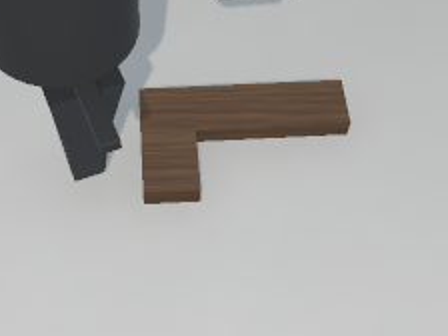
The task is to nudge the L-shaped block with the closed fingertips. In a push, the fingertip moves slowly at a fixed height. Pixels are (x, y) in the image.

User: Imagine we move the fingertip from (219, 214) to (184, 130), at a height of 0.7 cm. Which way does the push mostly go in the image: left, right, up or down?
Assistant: up

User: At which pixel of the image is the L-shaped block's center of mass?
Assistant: (225, 124)

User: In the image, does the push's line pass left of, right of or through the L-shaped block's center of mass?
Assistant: Left of it

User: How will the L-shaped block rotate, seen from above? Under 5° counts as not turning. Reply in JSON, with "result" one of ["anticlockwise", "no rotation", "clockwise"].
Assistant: {"result": "clockwise"}
